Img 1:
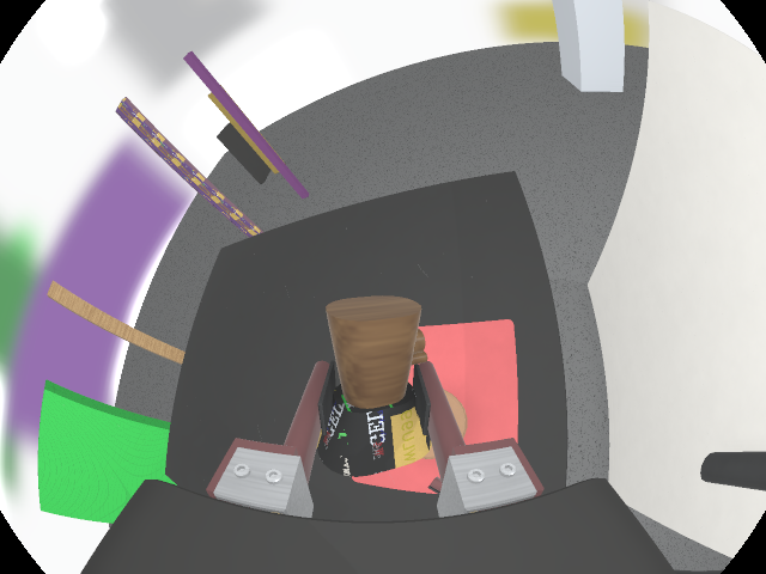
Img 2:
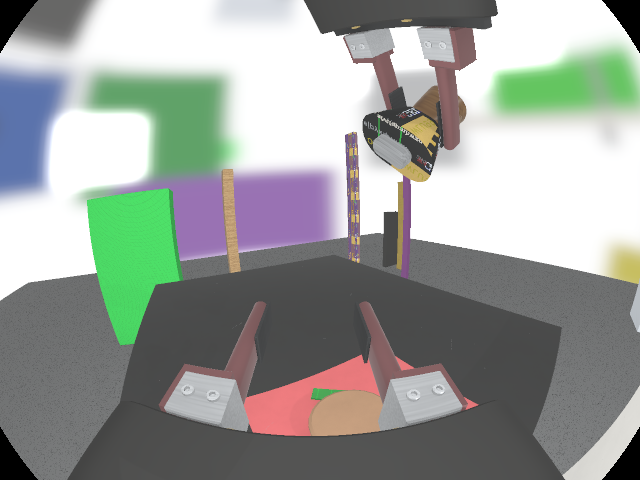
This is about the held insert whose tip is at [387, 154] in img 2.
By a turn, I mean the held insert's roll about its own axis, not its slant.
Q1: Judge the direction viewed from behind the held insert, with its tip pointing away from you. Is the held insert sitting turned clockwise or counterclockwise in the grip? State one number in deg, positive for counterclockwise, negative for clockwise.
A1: +19
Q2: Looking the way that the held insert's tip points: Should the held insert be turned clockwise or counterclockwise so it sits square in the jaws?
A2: clockwise
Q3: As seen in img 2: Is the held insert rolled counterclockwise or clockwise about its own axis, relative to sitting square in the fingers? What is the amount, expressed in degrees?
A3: 19° clockwise
